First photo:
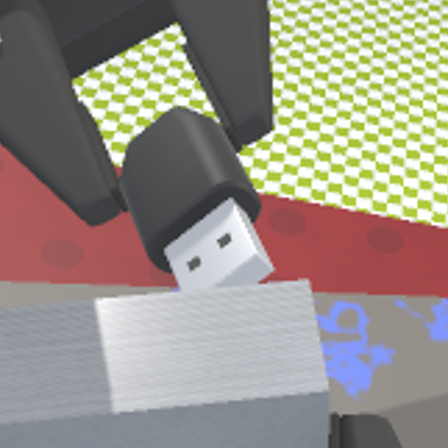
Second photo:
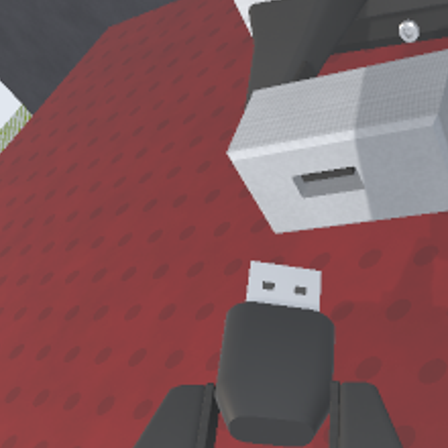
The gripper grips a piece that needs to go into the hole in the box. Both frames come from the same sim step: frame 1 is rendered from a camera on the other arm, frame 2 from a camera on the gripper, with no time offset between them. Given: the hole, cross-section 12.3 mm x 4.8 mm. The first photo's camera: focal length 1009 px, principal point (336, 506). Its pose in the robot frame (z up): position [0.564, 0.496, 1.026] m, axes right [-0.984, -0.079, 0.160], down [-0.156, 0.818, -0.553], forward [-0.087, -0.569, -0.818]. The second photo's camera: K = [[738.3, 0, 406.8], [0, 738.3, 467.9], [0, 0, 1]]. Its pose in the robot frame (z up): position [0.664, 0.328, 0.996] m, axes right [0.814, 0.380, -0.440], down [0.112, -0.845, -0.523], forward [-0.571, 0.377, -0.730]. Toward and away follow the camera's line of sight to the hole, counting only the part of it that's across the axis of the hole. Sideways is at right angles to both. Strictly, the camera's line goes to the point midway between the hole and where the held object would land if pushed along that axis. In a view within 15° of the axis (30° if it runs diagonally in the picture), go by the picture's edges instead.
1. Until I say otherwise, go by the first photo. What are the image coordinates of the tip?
(231, 288)
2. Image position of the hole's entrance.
(175, 337)
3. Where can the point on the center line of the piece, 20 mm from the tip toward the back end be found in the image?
(189, 196)
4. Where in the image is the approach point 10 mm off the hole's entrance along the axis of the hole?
(171, 280)
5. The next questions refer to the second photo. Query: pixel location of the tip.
(285, 274)
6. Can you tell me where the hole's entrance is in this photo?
(328, 182)
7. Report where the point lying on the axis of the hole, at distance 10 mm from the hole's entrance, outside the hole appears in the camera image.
(314, 224)
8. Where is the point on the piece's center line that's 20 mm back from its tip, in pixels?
(277, 361)
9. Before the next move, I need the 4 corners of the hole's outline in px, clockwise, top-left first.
(290, 176), (355, 166), (365, 189), (302, 198)
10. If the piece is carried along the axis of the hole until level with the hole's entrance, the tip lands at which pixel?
(305, 216)
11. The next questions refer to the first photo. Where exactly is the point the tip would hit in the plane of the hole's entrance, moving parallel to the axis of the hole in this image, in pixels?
(241, 367)
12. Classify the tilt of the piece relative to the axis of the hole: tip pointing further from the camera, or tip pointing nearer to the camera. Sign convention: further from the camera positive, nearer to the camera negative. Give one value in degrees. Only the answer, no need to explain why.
1
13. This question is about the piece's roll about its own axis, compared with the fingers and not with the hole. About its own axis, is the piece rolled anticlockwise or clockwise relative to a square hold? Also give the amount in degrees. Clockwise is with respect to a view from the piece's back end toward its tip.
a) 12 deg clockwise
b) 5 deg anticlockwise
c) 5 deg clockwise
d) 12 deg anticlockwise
a
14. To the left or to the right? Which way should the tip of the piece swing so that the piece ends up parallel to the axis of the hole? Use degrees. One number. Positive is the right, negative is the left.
-13
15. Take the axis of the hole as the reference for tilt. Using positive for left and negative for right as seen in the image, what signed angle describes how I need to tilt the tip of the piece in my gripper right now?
13°
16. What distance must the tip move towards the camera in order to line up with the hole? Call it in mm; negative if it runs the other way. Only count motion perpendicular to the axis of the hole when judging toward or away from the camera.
6.1
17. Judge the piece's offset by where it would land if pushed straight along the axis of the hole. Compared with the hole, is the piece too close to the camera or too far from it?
Too far
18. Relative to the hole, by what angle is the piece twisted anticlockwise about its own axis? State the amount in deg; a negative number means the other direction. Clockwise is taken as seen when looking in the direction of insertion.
-31
